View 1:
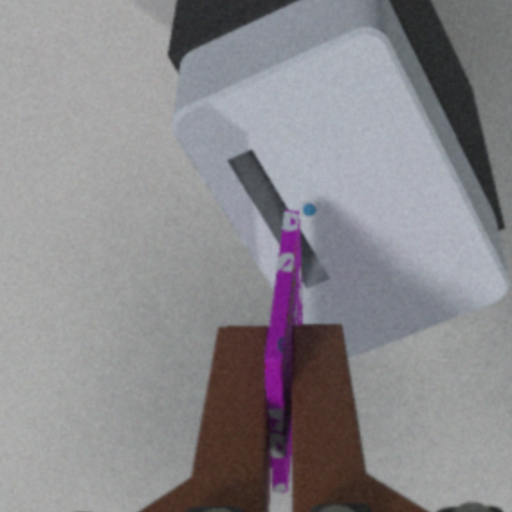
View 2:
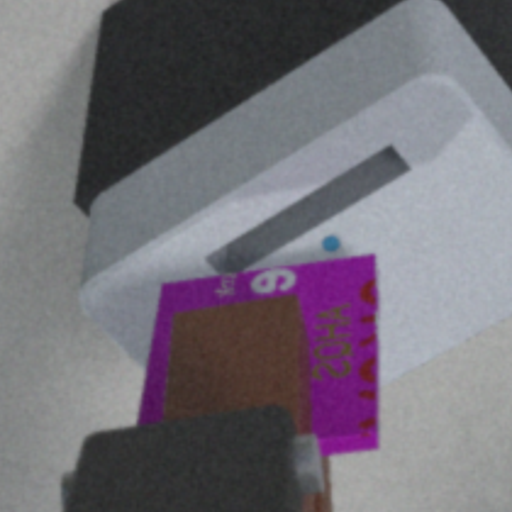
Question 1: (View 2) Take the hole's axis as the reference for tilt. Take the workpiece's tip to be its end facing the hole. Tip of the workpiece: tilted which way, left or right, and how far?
3° to the right

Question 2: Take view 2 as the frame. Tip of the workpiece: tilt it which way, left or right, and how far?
3° to the left

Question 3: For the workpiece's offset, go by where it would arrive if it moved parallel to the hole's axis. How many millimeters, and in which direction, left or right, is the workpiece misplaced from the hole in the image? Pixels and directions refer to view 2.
4.2 mm, left

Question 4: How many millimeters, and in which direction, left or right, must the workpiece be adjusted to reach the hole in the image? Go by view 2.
4.2 mm, right

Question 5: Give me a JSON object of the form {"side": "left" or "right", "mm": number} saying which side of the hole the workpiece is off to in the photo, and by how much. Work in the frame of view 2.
{"side": "left", "mm": 4.2}

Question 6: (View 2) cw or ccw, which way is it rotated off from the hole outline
cw

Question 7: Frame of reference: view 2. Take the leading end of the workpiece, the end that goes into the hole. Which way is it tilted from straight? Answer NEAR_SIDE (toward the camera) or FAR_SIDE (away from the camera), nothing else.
FAR_SIDE

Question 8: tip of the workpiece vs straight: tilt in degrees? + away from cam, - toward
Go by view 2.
+4°

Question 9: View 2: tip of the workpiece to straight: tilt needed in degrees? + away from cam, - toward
-4°

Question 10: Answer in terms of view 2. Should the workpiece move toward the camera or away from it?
toward
